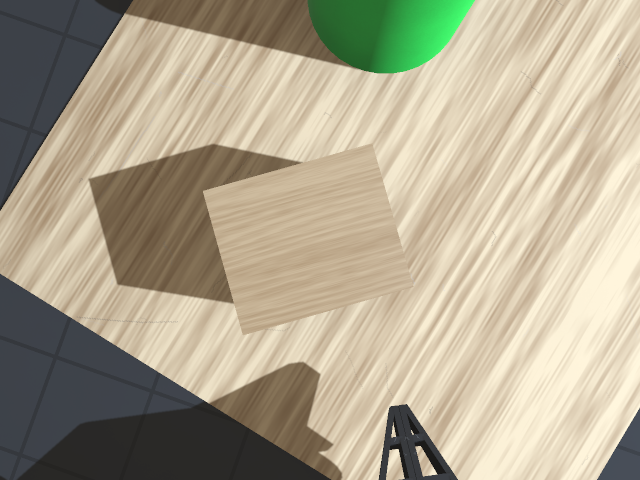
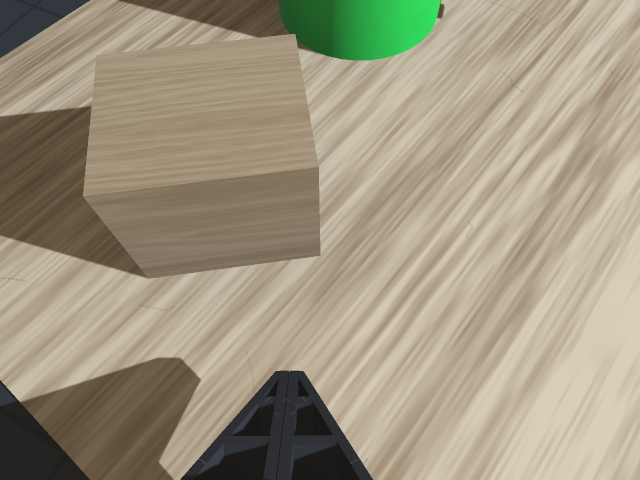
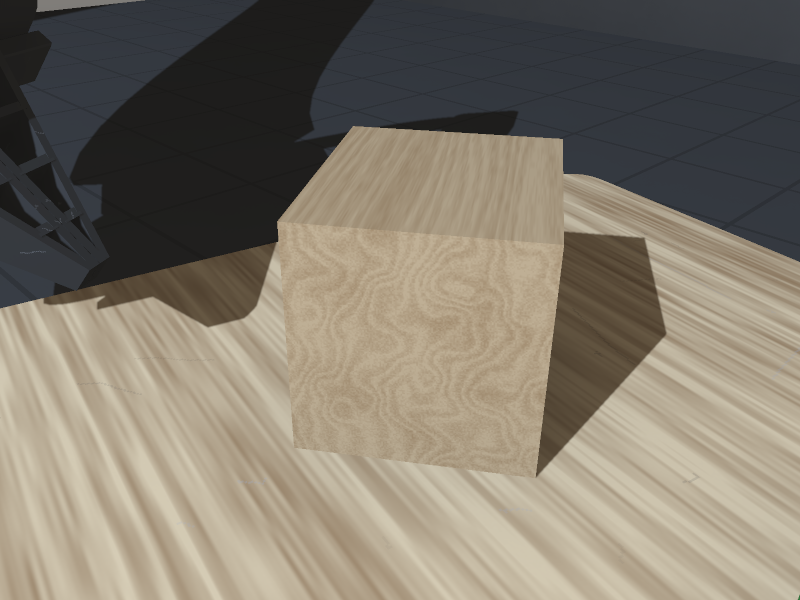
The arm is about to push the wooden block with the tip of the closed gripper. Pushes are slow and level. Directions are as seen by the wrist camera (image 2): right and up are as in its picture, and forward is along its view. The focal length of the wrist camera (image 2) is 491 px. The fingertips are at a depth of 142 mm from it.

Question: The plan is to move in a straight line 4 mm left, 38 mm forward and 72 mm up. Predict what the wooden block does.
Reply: It slides, and turns counterclockwise by about 25° (seen from above).

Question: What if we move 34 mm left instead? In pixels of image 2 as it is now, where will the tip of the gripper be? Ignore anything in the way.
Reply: (174, 382)

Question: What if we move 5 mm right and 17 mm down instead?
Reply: (306, 442)
